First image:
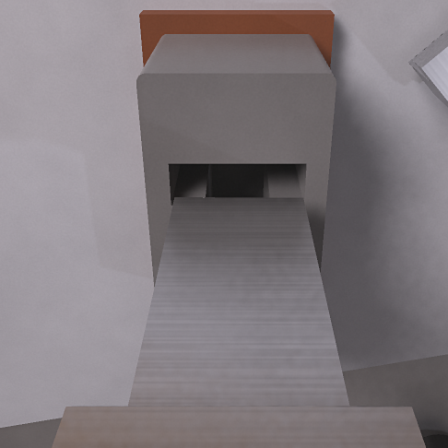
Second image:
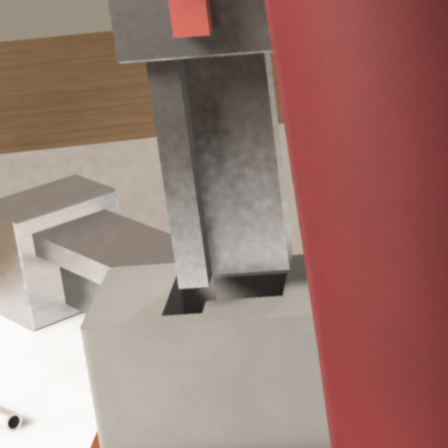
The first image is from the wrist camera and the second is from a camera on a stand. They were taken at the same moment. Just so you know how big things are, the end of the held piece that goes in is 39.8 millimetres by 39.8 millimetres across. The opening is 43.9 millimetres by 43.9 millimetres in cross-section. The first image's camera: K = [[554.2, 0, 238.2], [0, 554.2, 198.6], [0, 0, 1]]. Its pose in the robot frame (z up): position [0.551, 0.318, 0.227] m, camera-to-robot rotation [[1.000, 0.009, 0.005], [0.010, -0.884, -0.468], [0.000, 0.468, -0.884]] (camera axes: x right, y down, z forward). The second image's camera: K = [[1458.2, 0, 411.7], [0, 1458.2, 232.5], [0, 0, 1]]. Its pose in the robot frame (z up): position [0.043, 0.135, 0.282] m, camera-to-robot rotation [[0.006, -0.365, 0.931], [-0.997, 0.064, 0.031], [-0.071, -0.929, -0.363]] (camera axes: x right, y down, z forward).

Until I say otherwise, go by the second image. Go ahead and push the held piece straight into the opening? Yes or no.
No. Move the held piece 5.3 mm left. Then push it straight in.
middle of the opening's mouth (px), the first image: (237, 223)
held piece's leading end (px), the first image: (238, 251)
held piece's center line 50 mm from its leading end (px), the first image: (238, 363)
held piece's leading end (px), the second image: (238, 264)
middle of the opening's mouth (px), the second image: (227, 288)
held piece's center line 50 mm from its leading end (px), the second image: (222, 138)
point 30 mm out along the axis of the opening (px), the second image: (218, 214)
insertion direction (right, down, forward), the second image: [0.07, 0.93, 0.36]
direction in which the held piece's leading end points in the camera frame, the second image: [0.08, 0.93, 0.36]
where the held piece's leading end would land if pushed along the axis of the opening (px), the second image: (241, 286)
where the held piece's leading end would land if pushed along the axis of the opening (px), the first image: (238, 236)
